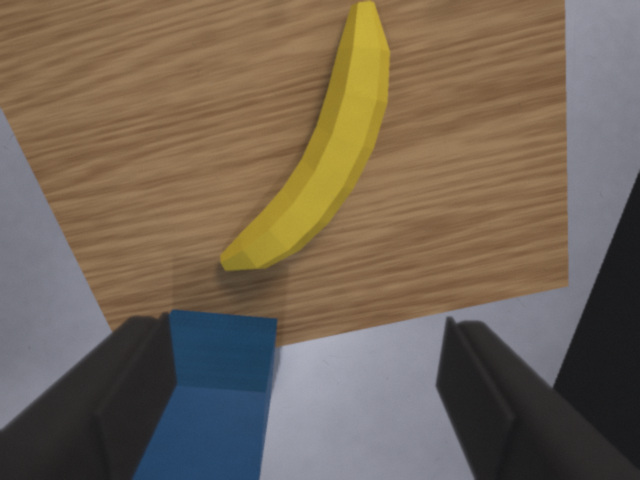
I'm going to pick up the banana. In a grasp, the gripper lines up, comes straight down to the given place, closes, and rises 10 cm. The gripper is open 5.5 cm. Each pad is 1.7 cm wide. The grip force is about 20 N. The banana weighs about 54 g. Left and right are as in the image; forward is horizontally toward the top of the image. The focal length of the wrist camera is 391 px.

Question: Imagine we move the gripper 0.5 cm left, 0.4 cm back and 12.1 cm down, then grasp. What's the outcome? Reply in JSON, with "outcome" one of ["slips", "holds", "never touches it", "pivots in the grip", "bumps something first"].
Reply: {"outcome": "holds"}

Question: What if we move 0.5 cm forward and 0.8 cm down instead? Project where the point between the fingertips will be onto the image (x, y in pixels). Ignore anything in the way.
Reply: (308, 306)

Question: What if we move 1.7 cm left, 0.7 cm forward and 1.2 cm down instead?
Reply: (233, 292)
